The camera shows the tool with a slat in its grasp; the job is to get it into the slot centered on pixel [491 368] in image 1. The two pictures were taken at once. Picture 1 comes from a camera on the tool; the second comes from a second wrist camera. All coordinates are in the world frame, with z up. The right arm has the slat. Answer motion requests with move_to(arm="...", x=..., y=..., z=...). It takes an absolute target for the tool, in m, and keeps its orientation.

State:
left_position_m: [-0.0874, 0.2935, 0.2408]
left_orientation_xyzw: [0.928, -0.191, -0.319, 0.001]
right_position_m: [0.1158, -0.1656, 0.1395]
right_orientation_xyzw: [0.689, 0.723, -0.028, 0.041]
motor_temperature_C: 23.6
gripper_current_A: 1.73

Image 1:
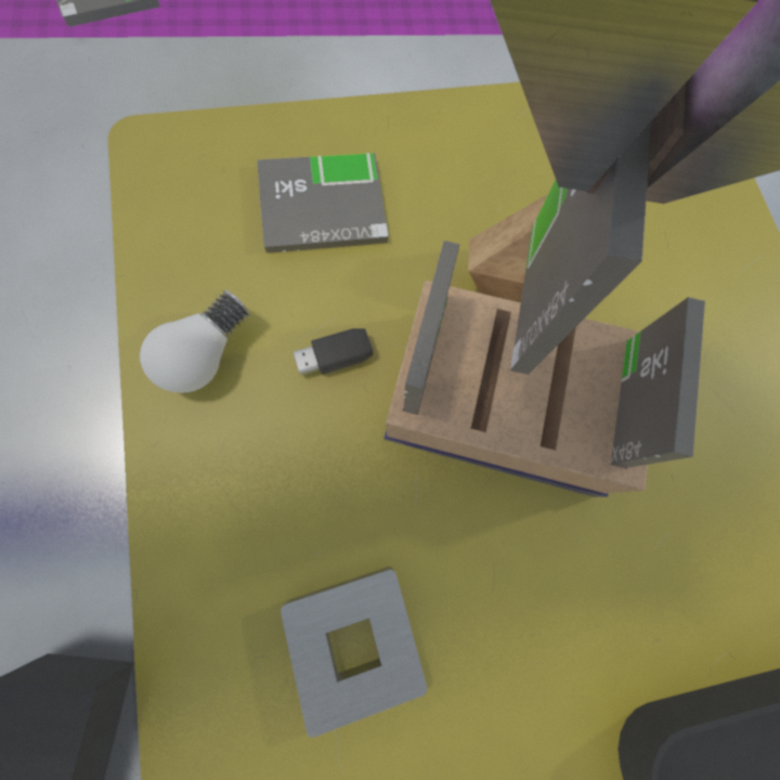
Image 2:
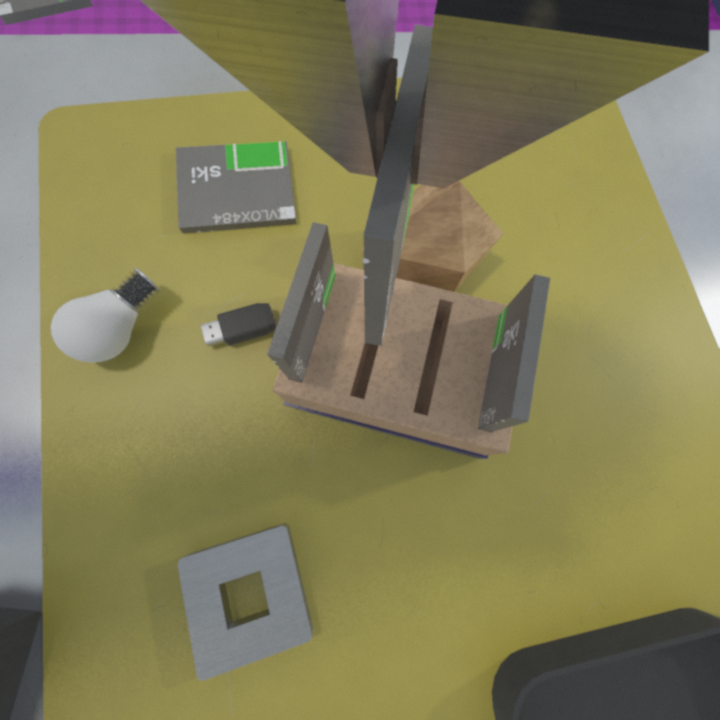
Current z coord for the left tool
0.2408 m

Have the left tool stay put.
move_to(arm="left", x=-0.0874, y=0.2935, z=0.2408)
